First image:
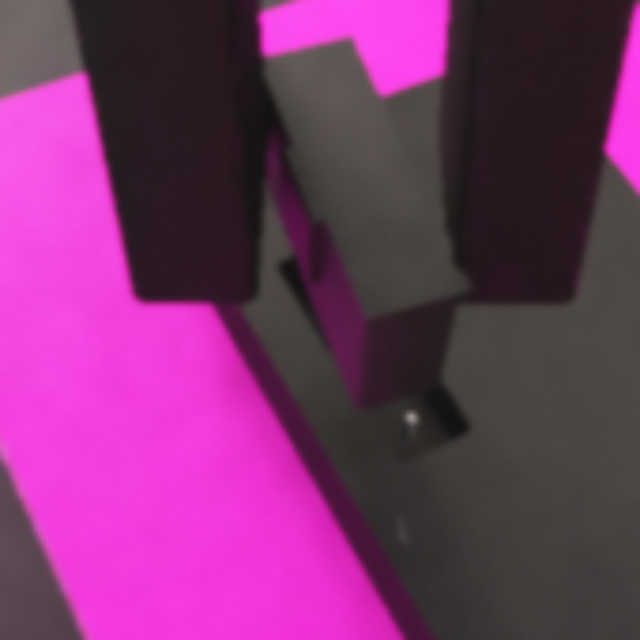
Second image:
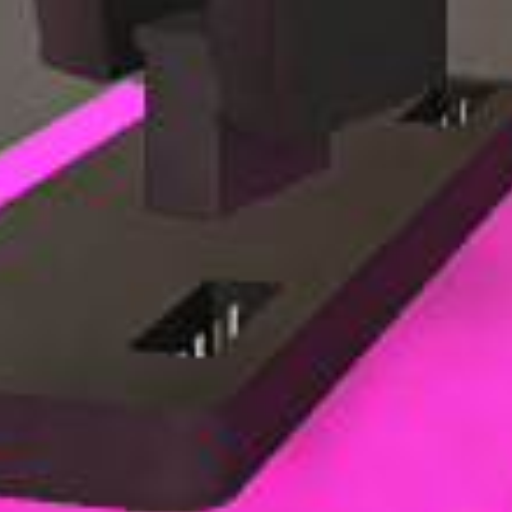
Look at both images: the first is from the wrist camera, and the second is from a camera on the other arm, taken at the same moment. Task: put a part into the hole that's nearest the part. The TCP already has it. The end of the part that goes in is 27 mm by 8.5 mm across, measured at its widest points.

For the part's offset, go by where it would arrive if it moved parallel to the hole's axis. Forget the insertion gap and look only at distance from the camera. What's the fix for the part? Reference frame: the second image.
Move it away from the camera.
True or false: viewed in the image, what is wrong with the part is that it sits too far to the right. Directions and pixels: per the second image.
True
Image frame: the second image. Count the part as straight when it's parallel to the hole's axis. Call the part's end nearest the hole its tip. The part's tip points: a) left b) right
a
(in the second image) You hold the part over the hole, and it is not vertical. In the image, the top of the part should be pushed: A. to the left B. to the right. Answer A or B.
A
